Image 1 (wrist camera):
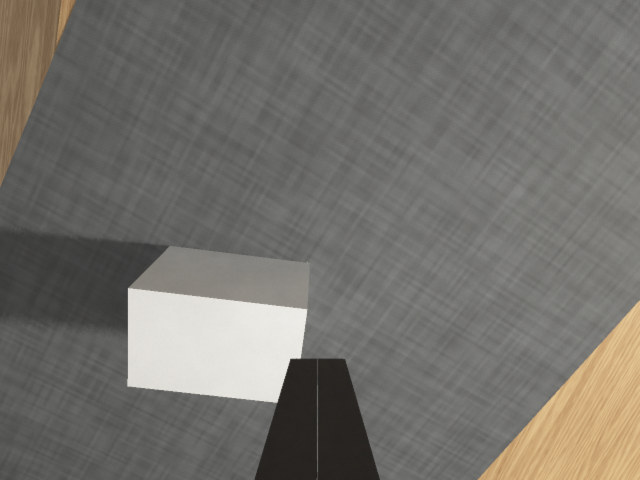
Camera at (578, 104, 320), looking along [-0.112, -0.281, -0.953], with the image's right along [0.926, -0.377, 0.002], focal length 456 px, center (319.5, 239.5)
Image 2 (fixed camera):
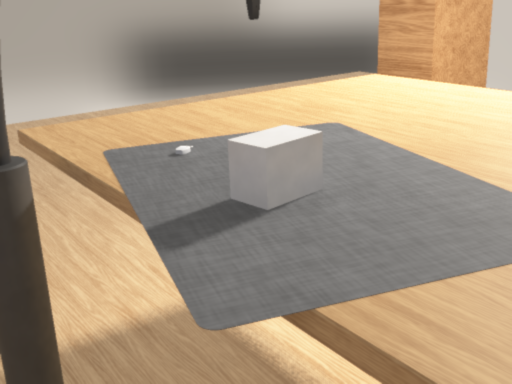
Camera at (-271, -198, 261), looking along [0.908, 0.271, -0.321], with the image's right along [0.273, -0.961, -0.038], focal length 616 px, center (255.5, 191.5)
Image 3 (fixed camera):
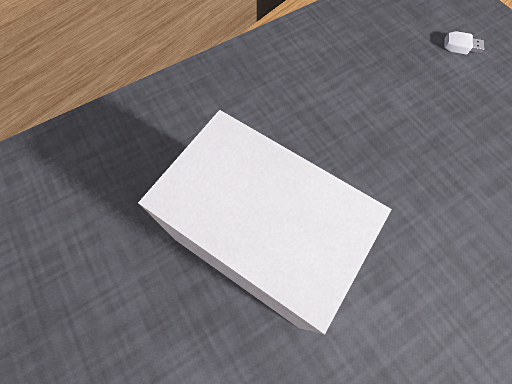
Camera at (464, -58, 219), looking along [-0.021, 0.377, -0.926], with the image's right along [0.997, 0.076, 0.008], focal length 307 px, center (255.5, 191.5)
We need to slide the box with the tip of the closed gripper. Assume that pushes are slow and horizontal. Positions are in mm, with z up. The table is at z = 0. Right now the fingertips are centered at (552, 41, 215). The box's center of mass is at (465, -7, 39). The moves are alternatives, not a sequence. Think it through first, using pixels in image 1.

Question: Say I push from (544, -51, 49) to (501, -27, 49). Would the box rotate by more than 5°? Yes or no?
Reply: Center of mass: (227, 318)
Path: (358, 341) to (285, 332)
The line of the push goes through the center of mass.
That leaves almost no lever to turn it.
Answer: No

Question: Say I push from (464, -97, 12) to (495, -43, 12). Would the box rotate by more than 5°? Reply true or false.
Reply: Center of mass: (227, 318)
Path: (281, 398) to (289, 328)
Looking along the push, its line passes 43 mm right of the center of mass.
Pushing on the right turns it counterclockwise.
Answer: true

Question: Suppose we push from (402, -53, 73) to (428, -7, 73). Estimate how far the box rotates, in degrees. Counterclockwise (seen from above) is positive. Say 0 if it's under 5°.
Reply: Center of mass: (227, 318)
Path: (159, 434) to (161, 365)
Looking along the push, its line passes 33 mm left of the center of mass.
Pushing on the left turns it clockwise.
Answer: -13

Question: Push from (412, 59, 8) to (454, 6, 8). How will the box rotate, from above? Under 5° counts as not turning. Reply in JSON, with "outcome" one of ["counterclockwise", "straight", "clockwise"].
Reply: Center of mass: (227, 318)
Path: (127, 247) to (213, 289)
The line of the push goes through the center of mass.
That leaves almost no lever to turn it.
Answer: {"outcome": "straight"}

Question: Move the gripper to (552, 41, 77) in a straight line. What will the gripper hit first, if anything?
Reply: Path of the gripper's tip: (317, 365) to (318, 225)
Height above the table: 215 mm to 77 mm
Nothing is in the way.
Answer: Nothing
